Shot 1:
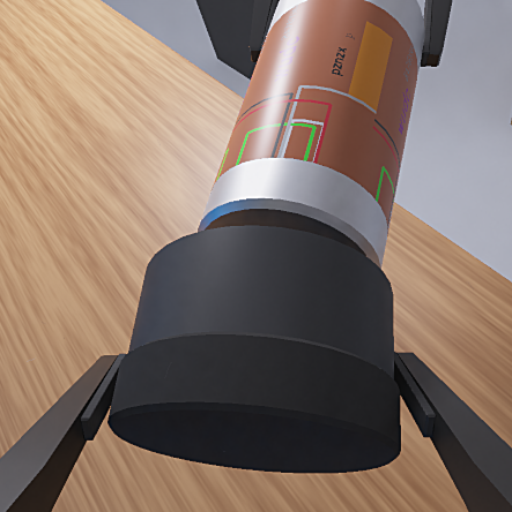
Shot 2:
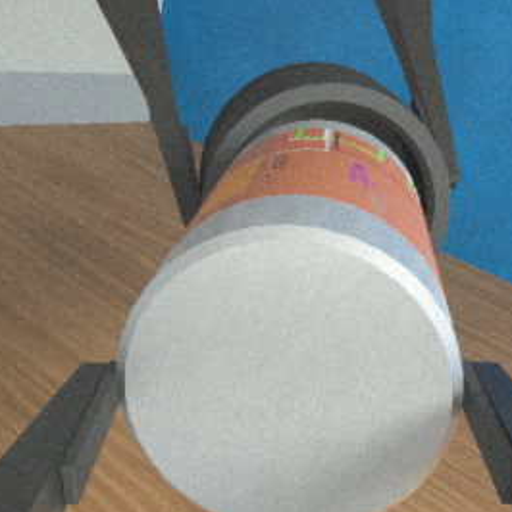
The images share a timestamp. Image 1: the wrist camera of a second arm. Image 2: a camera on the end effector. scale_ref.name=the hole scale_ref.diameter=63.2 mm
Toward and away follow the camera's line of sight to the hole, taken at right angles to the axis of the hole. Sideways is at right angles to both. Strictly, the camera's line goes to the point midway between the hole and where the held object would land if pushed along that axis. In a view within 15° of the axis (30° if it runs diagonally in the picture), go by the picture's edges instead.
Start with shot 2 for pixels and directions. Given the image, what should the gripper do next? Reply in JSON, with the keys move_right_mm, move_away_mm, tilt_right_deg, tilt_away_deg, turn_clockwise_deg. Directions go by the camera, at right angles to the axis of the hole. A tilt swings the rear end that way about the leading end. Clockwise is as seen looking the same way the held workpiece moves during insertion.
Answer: {"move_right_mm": 4.3, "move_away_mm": 2.1, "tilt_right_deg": 8, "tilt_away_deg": 4, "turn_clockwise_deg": 0}
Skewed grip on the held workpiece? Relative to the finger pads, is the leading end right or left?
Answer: Right
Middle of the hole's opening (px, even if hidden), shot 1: [267, 300]
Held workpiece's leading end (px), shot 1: [284, 265]
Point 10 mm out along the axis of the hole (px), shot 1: [269, 273]
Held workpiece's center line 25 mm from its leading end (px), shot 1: [301, 204]
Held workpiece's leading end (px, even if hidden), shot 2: [316, 224]
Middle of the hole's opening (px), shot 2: [327, 213]
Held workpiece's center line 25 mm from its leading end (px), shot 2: [311, 250]
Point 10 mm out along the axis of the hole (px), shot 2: [331, 222]
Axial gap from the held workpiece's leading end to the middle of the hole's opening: 12.9 mm
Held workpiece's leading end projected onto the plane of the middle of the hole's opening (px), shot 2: [311, 212]
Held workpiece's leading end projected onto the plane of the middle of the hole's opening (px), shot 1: [281, 300]
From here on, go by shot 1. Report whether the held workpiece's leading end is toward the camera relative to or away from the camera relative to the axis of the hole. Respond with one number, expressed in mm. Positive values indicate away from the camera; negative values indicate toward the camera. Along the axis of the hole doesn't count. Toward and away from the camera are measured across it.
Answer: -0.8
